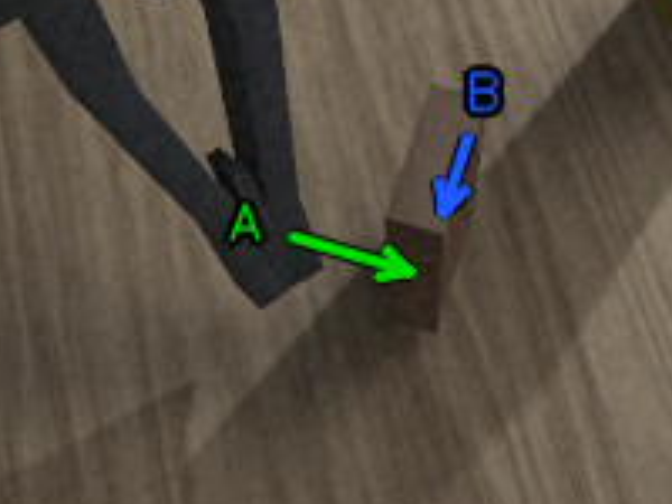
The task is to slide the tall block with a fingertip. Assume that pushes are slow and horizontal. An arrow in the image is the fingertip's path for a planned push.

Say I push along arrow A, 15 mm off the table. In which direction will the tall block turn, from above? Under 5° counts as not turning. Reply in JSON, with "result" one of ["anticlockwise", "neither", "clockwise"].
{"result": "anticlockwise"}

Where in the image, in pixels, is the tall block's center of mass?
(433, 213)

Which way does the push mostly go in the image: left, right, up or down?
right

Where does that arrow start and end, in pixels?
From (293, 237) to (409, 271)
